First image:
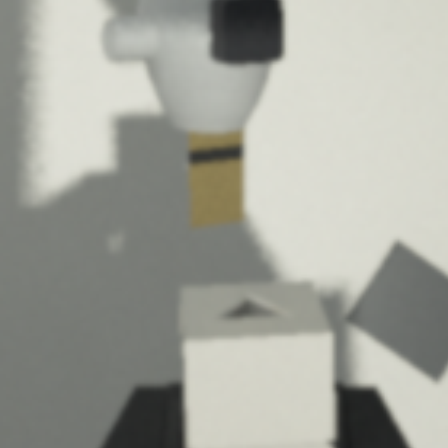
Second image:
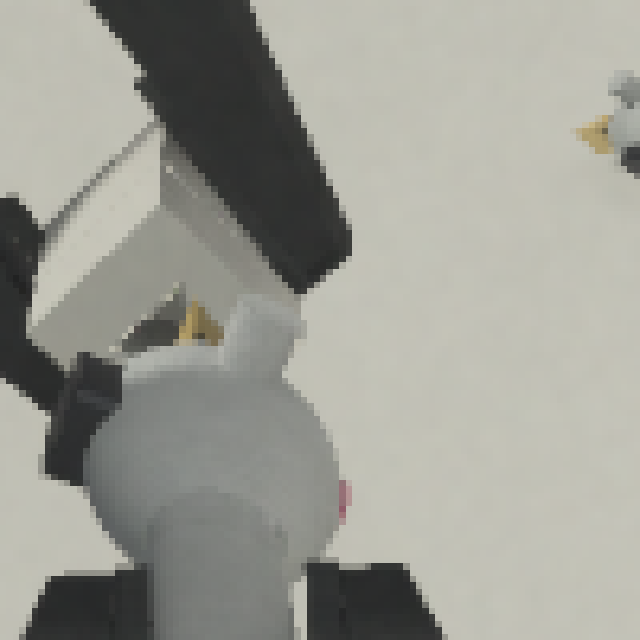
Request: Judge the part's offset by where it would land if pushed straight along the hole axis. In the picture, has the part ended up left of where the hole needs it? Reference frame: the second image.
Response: No

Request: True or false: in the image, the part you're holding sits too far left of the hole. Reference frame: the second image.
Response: False

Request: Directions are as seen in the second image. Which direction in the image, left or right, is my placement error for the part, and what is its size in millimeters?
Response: Right, 2.7 mm

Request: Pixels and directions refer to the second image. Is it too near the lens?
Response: Yes

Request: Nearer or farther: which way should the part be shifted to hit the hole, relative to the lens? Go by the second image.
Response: Farther

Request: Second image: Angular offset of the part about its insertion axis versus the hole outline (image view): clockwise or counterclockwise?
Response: counterclockwise

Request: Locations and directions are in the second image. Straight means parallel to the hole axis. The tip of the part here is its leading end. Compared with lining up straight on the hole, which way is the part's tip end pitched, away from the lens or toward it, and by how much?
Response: Toward the lens, 2°

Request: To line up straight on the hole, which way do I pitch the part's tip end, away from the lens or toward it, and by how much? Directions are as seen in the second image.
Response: Away from the lens, 2°

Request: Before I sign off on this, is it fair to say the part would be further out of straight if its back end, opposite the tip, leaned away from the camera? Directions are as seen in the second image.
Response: Yes
